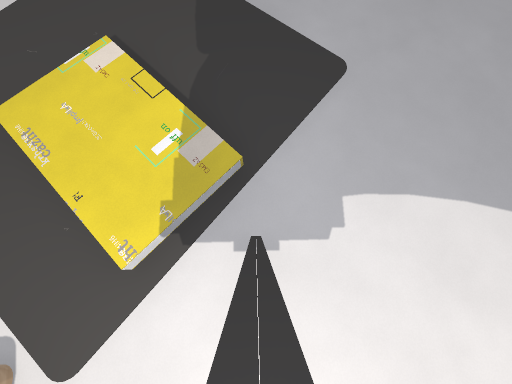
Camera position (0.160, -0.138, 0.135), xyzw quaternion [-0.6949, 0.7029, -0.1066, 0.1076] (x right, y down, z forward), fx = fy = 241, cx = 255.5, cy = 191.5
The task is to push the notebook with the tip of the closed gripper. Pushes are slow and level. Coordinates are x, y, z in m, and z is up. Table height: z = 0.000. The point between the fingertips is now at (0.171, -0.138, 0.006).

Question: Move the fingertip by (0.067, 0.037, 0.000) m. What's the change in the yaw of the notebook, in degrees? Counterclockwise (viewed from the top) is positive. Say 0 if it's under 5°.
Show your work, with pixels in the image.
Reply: The push goes from (256, 246) to (194, 134).
In the image, it goes mostly up.
The center of mass is at (117, 138).
The push's line passes right of the center of mass.
Pushing up, right of the center of mass, turns it counterclockwise.
Answer: 18
